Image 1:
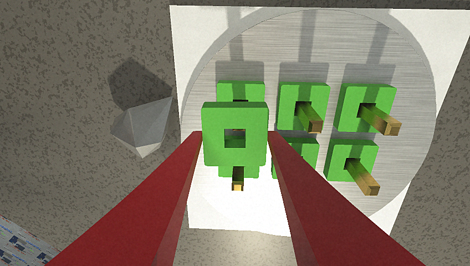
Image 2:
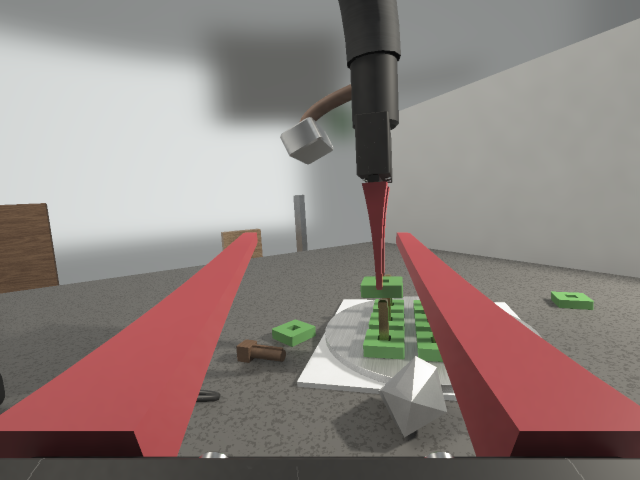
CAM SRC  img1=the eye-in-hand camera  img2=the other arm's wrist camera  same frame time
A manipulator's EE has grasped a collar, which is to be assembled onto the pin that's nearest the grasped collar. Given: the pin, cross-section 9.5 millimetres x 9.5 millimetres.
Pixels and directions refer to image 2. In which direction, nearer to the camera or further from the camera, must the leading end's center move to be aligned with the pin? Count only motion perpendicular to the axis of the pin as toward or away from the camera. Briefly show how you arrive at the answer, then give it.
Image 2: leading end at [382, 292], pin at [383, 299]
Image 1: leading end at [234, 130], pin at [239, 125]
Let g be the gap along the axis, d the offset away from image 2's camera, and s the offset to the right in image 2
s ≈ -0.1 mm
In image 2 it looks 6.5 mm out along the axis: 0.95 g + 0.31 d = 6.5
In image 1 it looks -2.7 mm across the axis (right is positive): 0.99 d + 0.1 s = -2.7
Solving: g = 7.7 mm, d = -2.7 mm
Answer: further
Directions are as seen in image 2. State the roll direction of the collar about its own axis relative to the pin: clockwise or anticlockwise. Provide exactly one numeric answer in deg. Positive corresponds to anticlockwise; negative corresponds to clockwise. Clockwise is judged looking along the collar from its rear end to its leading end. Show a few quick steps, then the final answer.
Across its leading end, its midline runs from [362, 292] to [402, 292]
Matched to the pin, that would run from [362, 292] to [402, 293]
So it's rolled about 1° anticlockwise
Answer: 1
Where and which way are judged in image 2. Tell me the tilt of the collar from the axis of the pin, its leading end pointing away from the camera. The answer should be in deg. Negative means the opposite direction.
-2
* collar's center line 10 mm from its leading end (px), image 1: [234, 137]
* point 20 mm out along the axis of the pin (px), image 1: [238, 138]
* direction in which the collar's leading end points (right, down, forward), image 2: [0.05, 1.00, 0.08]
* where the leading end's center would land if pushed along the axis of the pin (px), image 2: [382, 300]
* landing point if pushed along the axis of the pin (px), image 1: [235, 125]
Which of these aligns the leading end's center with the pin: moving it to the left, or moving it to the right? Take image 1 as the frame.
right
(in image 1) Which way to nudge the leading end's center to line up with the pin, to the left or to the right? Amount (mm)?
right, 2.7 mm
